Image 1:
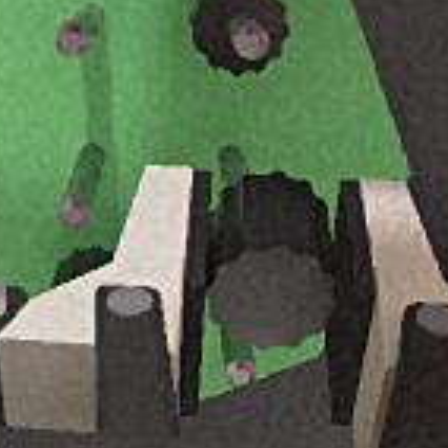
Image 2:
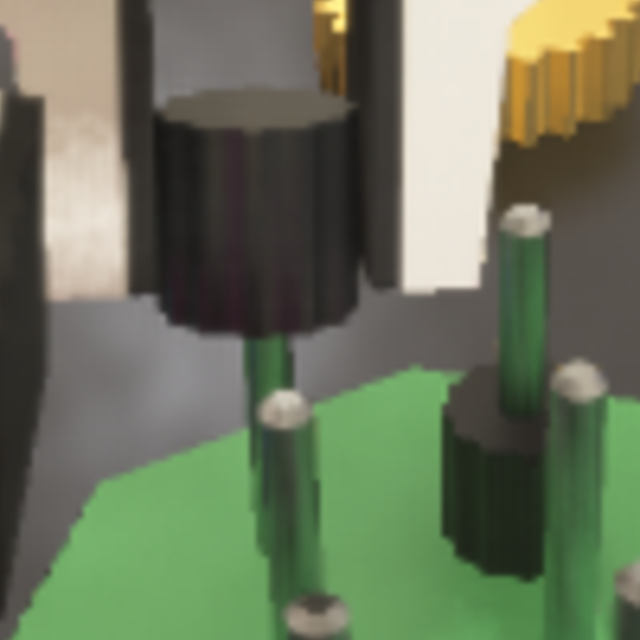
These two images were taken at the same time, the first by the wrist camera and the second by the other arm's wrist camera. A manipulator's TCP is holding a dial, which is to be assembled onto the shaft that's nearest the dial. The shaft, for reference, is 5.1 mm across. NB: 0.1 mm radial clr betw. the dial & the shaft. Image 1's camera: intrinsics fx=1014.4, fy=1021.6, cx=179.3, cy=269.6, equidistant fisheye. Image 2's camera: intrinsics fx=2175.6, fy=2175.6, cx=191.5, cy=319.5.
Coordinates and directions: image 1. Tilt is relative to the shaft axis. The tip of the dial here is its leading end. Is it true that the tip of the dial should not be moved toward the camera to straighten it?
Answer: Yes
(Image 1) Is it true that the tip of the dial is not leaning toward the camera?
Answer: No
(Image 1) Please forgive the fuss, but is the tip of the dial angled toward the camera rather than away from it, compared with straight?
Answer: Yes
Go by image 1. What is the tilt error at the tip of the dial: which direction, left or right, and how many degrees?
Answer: Right, 9°
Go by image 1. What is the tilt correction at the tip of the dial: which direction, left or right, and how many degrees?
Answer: Left, 9°
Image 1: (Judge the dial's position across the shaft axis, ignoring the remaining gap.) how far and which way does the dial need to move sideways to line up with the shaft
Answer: 2.9 mm left
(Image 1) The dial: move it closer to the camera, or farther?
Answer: Farther
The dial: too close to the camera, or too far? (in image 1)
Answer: Too close
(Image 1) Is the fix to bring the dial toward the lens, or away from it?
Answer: Away from the lens, 2.2 mm.
